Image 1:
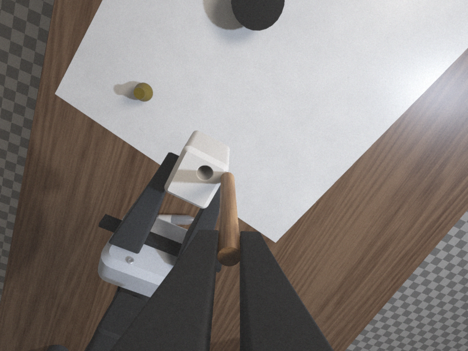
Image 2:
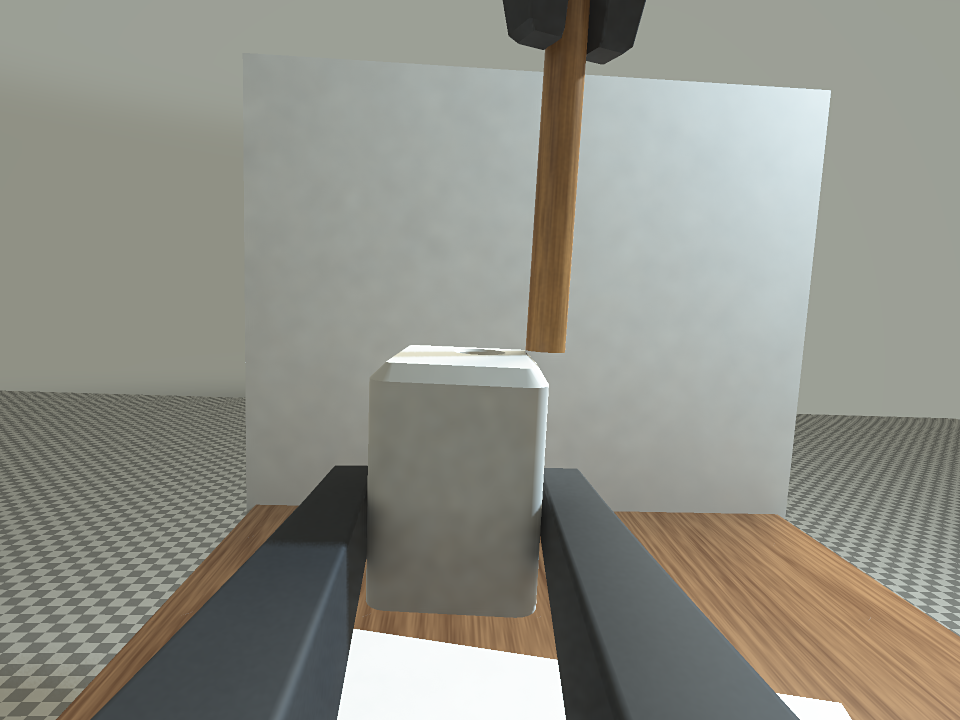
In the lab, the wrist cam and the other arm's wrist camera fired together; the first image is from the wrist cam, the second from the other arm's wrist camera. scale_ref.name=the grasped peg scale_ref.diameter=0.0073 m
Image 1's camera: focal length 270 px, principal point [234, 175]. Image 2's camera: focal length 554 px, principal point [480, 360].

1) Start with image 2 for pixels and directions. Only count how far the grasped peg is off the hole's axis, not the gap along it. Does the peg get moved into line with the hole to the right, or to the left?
left
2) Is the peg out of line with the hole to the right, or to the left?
right
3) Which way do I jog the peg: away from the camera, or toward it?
toward
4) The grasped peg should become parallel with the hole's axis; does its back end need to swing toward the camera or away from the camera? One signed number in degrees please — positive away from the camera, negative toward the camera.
-2
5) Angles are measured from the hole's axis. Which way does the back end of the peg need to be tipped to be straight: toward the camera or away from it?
The back end needs to be tipped toward the camera.
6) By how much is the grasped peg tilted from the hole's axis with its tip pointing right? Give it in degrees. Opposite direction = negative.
-1
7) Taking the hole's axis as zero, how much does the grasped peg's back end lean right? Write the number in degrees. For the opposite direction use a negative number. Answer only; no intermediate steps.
1
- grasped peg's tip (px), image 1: [227, 178]
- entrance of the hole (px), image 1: [204, 173]
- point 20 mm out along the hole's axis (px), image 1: [200, 189]
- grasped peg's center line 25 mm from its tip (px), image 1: [228, 199]
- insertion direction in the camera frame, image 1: [0.00, -0.38, 0.92]
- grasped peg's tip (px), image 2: [545, 351]
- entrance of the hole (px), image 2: [479, 351]
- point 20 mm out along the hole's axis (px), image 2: [484, 238]
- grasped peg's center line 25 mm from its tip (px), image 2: [554, 213]
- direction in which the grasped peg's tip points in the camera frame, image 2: [-0.06, 0.99, 0.09]
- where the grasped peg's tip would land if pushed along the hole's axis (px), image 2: [545, 352]
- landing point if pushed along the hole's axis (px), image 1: [227, 178]
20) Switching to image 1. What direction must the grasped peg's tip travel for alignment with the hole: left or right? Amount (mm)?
12.4 mm left
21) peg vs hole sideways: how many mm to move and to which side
12.4 mm, left
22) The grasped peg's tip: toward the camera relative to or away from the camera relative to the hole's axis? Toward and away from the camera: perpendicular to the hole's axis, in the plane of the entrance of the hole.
away
